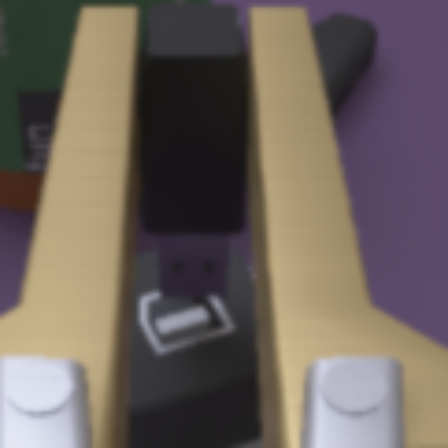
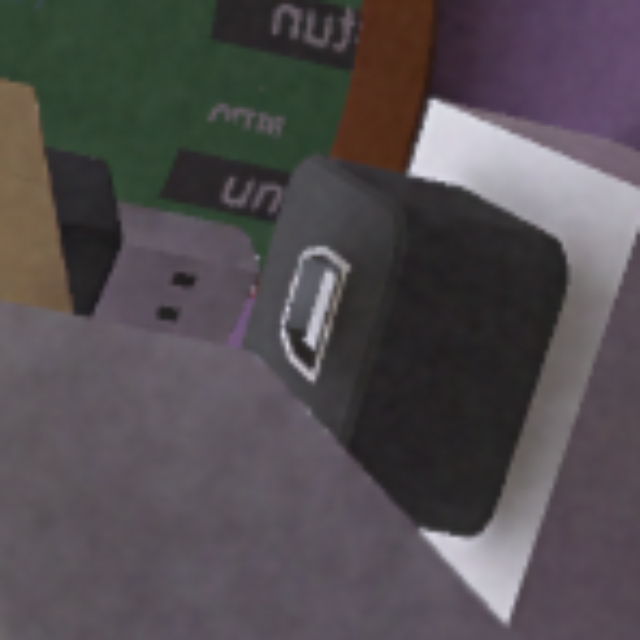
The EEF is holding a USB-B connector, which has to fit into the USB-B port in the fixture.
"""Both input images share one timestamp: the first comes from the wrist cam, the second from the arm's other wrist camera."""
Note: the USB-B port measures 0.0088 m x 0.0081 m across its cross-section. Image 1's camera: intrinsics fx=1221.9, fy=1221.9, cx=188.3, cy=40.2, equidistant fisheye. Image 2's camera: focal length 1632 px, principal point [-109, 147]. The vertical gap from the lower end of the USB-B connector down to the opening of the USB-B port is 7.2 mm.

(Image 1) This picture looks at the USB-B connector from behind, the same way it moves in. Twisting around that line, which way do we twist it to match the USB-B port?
Counterclockwise.
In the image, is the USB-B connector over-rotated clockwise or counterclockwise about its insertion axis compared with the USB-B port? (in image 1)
clockwise
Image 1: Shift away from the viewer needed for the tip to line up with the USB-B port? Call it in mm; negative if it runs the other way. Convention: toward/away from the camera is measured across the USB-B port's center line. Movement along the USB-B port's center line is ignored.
1
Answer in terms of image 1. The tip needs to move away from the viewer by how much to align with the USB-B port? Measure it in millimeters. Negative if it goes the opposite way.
1
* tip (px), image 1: [193, 278]
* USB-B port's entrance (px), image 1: [181, 315]
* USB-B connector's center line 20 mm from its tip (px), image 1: [193, 148]
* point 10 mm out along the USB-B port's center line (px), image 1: [181, 258]
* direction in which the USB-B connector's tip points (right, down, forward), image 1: [0.00, 0.83, 0.56]
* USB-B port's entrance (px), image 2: [311, 307]
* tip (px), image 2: [236, 281]
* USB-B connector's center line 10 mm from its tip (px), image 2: [118, 257]
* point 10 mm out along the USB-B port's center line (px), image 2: [196, 283]
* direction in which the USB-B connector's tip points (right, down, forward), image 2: [0.97, 0.21, 0.14]
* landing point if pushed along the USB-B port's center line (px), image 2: [319, 298]
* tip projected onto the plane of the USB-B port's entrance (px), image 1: [193, 318]
